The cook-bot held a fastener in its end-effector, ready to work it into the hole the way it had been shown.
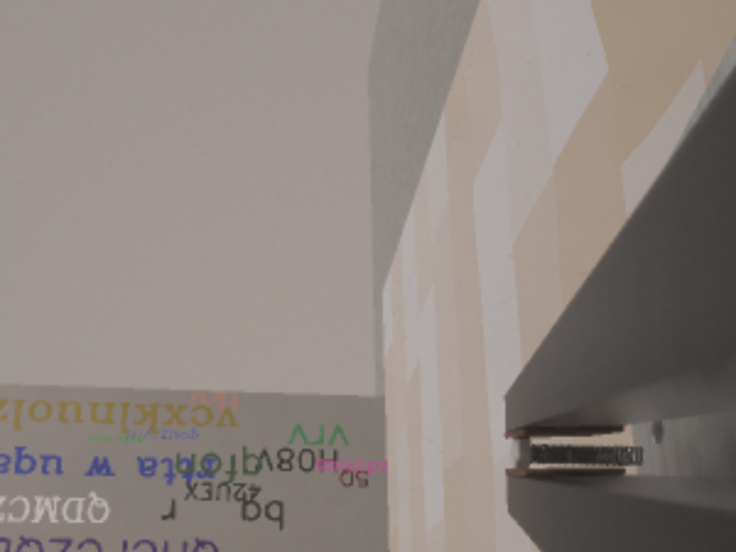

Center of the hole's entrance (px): x=657, y=431
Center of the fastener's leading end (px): x=641, y=456
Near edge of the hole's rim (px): x=662, y=430
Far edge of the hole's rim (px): x=651, y=431
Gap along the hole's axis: 2.8 mm
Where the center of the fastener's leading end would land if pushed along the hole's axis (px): x=662, y=455
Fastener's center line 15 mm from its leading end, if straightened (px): x=534, y=459
